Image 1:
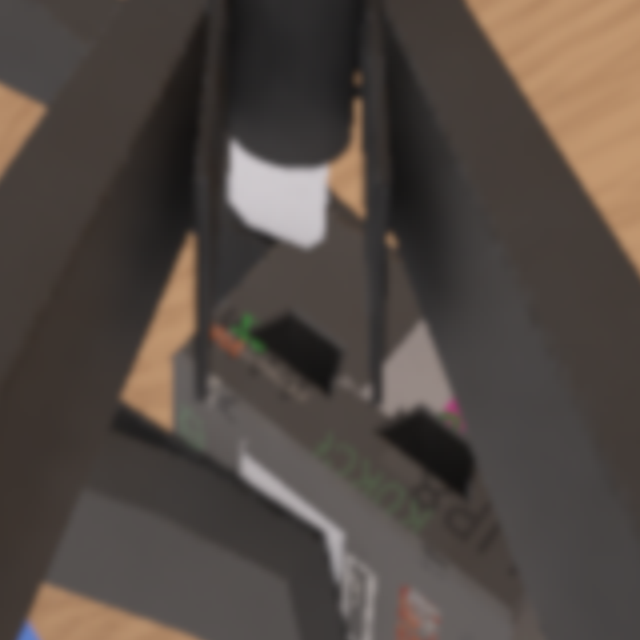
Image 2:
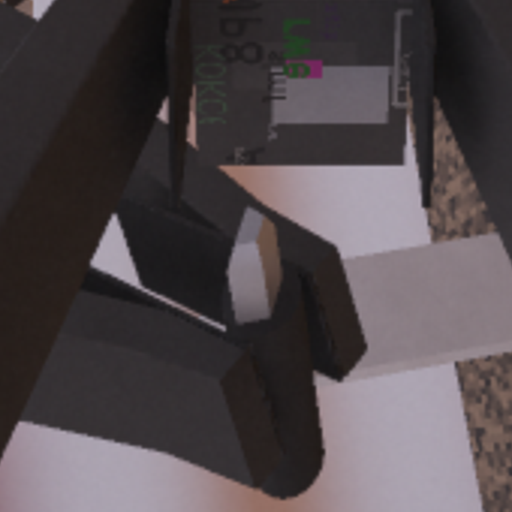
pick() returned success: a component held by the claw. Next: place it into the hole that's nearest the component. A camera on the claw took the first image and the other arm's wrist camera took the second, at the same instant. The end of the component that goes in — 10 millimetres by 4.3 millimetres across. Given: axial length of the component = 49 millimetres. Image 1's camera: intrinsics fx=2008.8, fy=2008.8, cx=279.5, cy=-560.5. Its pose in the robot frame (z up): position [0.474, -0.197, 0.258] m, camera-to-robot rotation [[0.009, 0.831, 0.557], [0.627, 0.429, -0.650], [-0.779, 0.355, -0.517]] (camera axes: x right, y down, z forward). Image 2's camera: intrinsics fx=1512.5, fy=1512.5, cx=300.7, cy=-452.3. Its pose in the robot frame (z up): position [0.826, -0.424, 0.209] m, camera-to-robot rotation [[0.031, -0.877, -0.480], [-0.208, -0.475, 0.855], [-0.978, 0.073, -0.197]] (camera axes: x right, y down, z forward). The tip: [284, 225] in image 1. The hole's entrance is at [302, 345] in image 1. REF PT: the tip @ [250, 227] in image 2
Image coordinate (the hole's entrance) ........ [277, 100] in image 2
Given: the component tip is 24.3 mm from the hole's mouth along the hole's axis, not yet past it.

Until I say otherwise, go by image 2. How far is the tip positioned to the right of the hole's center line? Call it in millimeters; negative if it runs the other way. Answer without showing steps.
-3.8
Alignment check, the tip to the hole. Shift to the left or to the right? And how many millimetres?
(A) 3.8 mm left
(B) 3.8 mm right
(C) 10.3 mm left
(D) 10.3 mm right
B
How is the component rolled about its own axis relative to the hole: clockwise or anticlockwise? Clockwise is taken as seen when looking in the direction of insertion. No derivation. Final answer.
anticlockwise
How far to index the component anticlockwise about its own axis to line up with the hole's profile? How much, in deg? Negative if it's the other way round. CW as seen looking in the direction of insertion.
-14
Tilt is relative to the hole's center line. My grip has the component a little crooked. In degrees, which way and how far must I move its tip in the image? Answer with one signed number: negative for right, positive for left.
-5°
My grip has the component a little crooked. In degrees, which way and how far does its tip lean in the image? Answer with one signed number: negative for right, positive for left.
5°
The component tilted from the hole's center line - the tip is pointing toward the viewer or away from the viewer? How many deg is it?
away, 3°
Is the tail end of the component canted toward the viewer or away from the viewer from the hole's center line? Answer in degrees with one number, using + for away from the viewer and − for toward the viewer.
-3
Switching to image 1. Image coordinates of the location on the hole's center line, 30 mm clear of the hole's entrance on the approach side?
[309, 163]
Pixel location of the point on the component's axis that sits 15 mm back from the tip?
[290, 112]
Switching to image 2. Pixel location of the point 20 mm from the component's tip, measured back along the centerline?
[266, 326]
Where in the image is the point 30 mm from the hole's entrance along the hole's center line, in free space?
[279, 254]
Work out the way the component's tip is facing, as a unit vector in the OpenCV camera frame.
[-0.10, -0.89, -0.44]
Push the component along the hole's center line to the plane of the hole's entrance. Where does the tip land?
[247, 100]
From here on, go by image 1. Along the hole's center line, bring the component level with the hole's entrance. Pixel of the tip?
[280, 371]
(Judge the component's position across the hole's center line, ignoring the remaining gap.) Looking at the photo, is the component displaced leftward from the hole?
Yes
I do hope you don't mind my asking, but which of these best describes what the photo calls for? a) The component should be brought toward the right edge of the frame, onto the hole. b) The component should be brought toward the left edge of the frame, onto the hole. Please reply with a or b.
a
